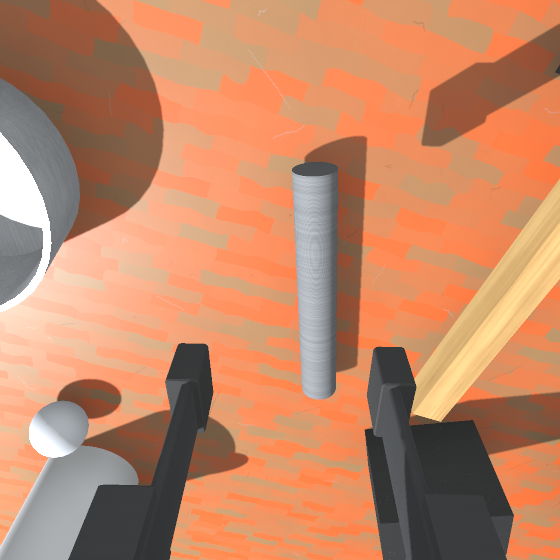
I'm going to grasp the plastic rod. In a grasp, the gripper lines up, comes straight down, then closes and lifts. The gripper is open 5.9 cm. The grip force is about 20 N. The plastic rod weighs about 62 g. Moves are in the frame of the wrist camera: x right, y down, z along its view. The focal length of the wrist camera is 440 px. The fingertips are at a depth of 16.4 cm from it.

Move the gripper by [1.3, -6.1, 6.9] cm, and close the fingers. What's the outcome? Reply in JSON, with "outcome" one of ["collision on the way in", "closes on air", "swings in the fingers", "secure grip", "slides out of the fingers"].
{"outcome": "slides out of the fingers"}
